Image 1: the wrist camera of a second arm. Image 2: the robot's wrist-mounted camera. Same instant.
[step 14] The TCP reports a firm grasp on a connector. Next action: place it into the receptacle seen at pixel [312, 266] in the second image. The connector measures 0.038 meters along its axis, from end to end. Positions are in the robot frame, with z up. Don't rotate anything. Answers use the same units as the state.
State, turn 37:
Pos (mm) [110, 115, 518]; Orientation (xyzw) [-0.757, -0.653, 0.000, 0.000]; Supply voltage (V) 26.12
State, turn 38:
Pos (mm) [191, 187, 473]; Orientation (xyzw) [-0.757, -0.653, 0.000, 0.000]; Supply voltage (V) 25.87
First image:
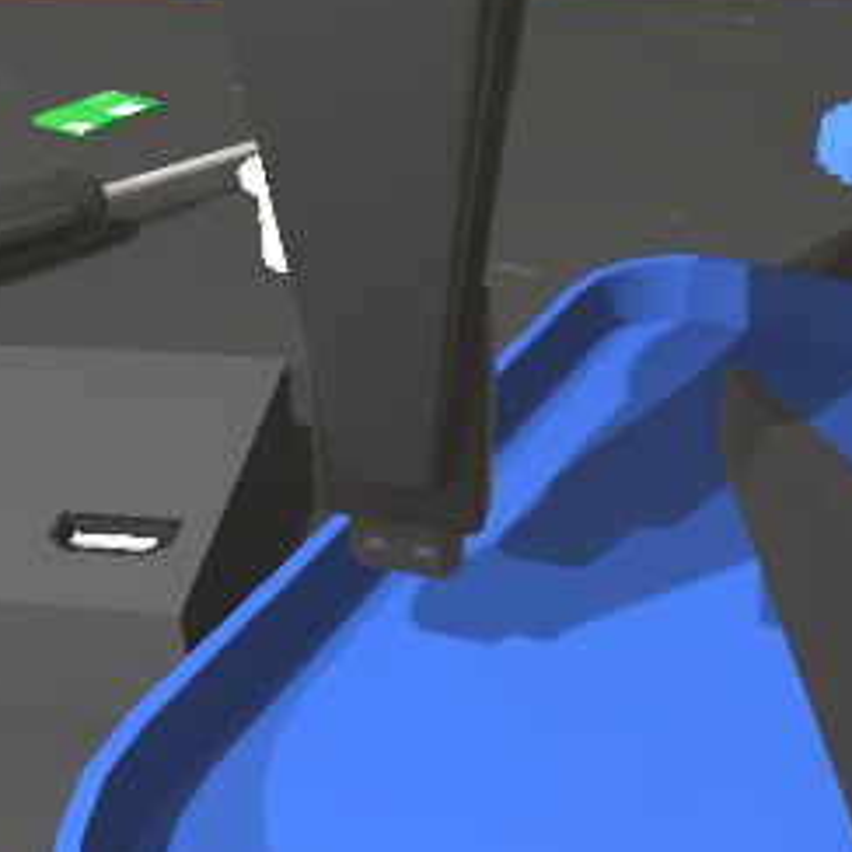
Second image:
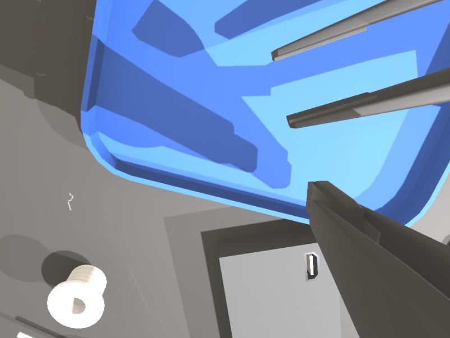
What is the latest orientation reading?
[-0.757, -0.653, 0.000, 0.000]

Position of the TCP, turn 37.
[110, 115, 518]

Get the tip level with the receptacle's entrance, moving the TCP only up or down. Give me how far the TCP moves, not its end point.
[0, 0, 0]
